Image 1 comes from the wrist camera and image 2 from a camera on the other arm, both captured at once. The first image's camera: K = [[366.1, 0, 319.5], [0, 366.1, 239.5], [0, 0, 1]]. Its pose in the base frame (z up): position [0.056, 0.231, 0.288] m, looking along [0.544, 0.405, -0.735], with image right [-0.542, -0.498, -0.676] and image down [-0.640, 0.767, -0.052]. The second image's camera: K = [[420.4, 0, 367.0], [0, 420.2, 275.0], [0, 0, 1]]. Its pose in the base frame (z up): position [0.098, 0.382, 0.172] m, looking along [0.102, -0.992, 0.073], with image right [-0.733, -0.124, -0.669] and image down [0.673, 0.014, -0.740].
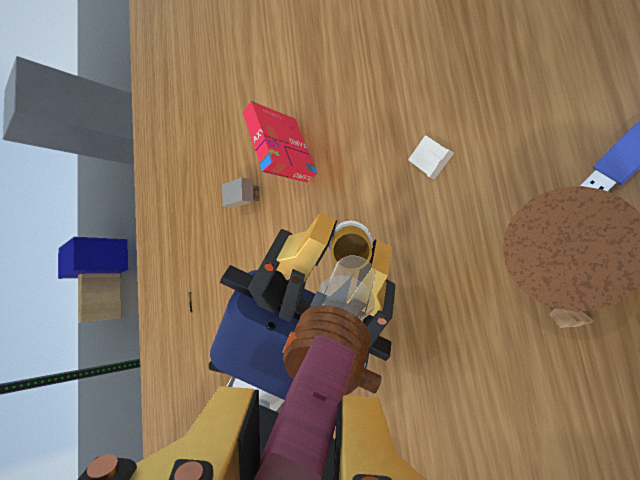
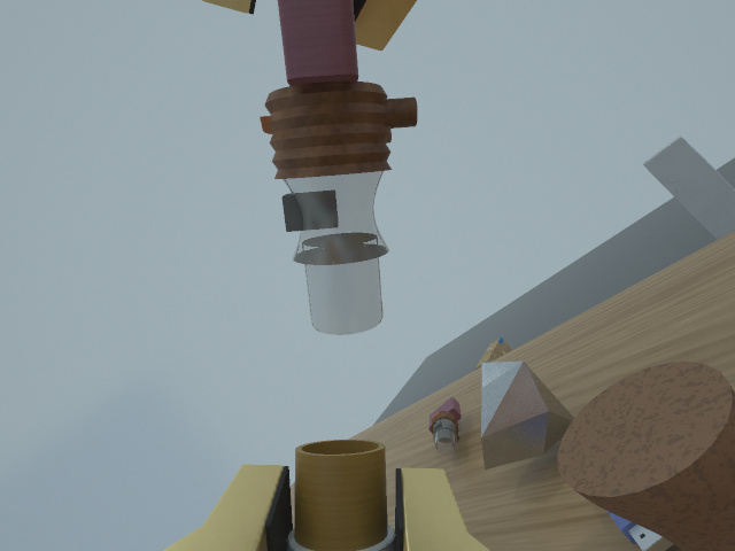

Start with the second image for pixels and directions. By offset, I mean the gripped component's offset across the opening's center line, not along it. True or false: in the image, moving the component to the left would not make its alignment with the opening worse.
True
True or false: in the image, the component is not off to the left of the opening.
True
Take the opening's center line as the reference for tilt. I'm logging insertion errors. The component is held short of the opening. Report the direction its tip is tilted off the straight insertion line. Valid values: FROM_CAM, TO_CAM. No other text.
FROM_CAM
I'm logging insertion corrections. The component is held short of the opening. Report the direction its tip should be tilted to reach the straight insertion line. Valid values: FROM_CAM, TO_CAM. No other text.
TO_CAM
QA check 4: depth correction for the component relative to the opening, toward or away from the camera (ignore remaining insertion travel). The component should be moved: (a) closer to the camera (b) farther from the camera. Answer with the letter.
b
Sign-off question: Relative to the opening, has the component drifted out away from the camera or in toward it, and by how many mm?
In toward the camera, 1.7 mm
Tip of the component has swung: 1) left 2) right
2
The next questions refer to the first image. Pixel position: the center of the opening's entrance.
(351, 251)
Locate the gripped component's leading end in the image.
(355, 271)
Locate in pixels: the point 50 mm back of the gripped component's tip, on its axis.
(316, 381)
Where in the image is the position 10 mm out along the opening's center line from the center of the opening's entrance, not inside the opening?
(351, 256)
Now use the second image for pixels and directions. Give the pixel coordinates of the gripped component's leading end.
(347, 321)
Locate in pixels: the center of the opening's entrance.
(340, 446)
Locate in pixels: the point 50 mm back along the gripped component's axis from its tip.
(324, 76)
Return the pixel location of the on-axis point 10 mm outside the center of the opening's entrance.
(340, 397)
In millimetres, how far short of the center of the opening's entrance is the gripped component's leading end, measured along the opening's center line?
26.3 mm
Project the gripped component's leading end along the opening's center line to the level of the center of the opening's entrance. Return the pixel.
(349, 447)
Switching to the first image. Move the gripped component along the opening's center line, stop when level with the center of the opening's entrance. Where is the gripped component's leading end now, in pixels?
(353, 256)
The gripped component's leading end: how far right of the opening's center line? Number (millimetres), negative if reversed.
1.1
